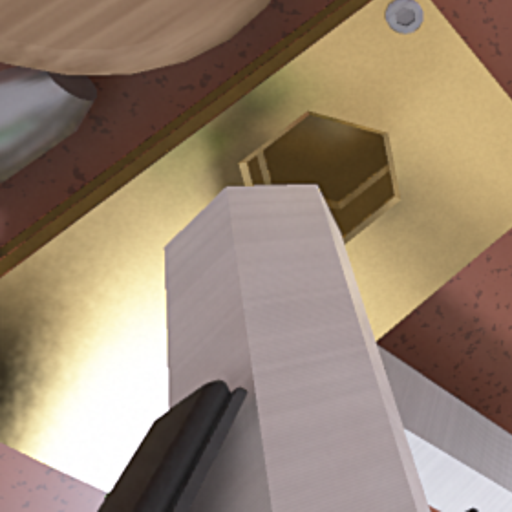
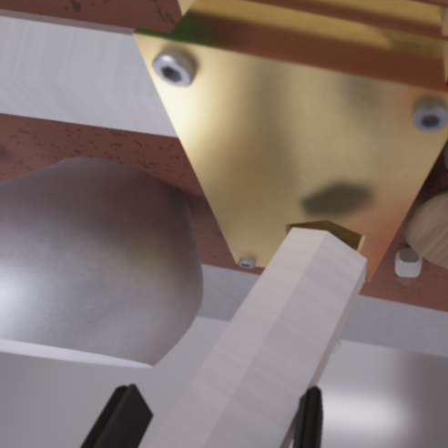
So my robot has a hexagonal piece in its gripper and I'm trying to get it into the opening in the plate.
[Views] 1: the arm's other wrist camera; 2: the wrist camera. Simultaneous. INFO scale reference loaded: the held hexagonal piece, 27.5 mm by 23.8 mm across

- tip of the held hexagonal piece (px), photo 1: [259, 239]
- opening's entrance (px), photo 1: [324, 182]
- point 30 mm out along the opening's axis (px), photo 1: [320, 273]
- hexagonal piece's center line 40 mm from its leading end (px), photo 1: [300, 458]
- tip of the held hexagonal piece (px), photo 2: [330, 253]
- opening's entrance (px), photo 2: [324, 240]
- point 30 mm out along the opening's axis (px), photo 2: [307, 335]
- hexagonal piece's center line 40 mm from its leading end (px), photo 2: [249, 401]
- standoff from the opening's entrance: 9 mm
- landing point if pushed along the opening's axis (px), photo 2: [334, 226]
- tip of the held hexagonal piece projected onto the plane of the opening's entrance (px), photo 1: [265, 213]

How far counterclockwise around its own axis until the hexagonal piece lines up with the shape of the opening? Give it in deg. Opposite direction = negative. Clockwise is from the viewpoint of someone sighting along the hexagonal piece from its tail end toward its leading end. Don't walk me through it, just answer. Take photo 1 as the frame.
-8

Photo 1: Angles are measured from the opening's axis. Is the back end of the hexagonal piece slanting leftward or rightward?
It slants rightward.

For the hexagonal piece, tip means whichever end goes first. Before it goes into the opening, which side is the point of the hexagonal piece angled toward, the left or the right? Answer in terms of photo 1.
It's angled toward the left.

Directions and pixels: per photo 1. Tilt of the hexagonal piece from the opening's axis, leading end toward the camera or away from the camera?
toward

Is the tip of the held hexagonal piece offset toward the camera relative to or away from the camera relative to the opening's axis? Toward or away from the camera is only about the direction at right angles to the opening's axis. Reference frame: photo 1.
away

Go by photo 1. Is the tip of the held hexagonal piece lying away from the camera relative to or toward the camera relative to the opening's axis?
away

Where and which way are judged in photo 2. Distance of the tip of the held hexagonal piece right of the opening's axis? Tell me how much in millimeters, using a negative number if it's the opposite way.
2

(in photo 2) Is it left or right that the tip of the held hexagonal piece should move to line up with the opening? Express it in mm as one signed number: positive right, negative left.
-2
